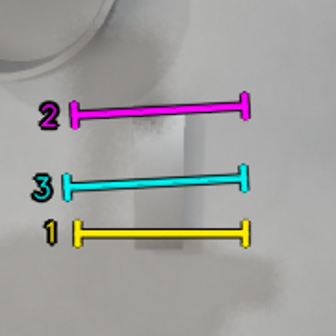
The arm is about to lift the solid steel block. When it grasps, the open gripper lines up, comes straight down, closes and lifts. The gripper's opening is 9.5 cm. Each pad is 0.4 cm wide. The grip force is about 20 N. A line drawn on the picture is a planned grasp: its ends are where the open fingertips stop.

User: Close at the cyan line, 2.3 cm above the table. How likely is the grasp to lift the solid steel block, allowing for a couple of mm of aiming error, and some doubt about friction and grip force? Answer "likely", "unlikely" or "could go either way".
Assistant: unlikely
